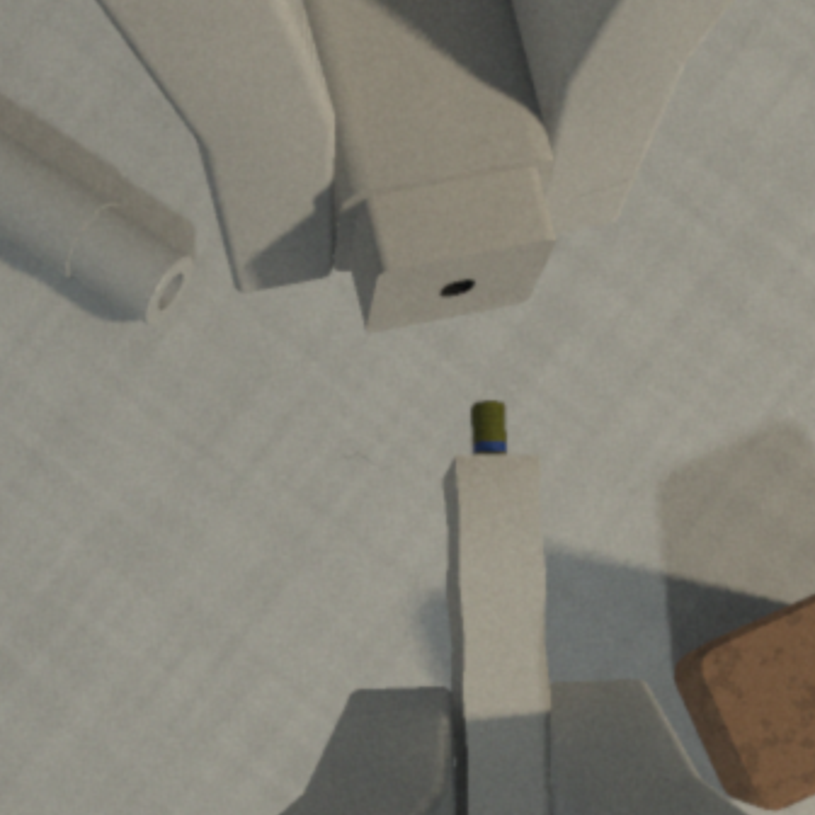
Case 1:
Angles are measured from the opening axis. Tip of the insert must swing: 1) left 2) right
1
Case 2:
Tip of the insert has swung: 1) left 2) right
2
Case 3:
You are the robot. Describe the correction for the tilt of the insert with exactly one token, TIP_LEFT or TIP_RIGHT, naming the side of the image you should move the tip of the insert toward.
TIP_LEFT
